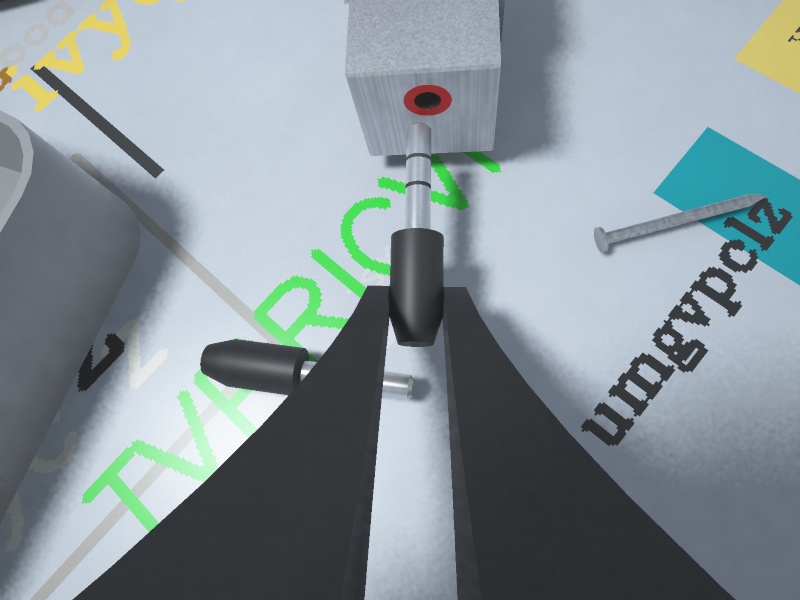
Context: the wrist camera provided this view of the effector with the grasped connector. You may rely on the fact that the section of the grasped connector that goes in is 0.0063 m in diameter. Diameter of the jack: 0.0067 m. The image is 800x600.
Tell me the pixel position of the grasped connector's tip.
(419, 126)
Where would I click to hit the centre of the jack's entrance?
(427, 100)
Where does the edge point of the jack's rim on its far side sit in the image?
(427, 109)
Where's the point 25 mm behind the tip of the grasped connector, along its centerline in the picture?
(417, 218)
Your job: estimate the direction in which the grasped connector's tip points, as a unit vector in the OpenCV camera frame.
[0.02, -0.97, 0.23]
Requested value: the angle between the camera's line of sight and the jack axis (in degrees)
53
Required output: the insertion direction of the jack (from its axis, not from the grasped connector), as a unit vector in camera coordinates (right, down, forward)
[0.02, -0.96, 0.29]
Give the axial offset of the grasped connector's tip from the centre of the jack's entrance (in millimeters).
2.4
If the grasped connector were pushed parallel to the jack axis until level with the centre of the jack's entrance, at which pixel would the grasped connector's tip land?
(419, 119)
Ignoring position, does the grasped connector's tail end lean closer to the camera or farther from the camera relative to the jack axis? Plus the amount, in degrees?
4 degrees farther
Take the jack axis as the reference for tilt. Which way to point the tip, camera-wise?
Away from the camera.
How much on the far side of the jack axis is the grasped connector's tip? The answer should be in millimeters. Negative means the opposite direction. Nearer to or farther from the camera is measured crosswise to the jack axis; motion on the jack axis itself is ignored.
7.4
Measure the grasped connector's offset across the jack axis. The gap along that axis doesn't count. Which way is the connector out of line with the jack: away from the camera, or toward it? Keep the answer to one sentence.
It is out of line away from the camera.
